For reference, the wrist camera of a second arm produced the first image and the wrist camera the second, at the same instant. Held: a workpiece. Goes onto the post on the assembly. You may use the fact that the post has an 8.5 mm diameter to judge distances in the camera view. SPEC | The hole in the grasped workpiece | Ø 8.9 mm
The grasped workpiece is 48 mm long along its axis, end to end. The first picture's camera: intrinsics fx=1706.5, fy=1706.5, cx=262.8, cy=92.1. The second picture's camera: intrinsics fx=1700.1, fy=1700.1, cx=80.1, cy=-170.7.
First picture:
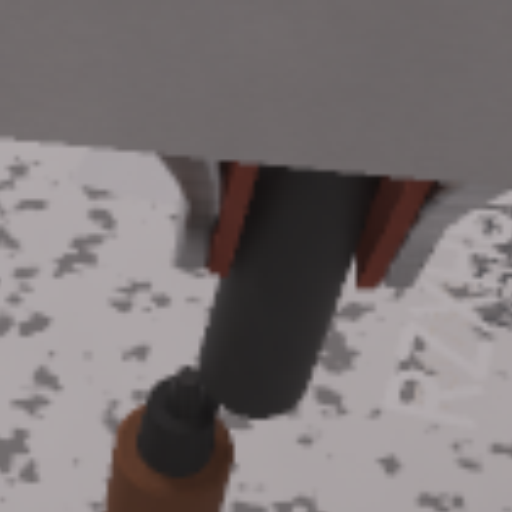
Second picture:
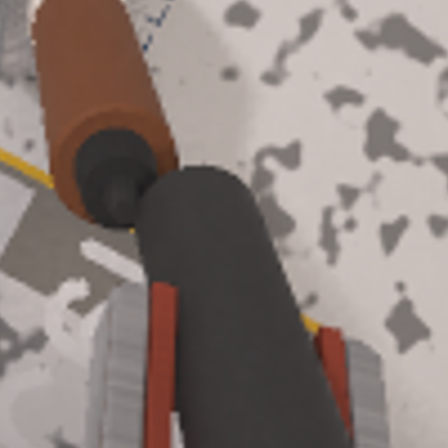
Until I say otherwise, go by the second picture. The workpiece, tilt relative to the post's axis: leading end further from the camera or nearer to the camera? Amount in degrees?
nearer, 4°
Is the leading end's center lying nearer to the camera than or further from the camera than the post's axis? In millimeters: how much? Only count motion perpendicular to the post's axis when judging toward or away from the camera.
further, 2.7 mm
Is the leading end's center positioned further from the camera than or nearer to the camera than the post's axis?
further
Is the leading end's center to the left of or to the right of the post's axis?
right
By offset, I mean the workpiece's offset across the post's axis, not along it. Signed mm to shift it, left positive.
6.2 mm
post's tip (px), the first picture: [188, 375]
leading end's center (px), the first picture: [253, 371]
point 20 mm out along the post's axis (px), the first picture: [213, 246]
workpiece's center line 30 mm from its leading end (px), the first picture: [309, 188]
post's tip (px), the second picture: [125, 212]
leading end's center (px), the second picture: [197, 221]
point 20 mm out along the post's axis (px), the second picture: [147, 302]
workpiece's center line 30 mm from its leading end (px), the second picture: [251, 397]
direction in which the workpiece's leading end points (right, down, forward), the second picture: [-0.07, -0.23, 0.97]
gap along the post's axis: 0.6 mm
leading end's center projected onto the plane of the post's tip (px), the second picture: [196, 219]
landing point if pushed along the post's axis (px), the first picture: [252, 374]
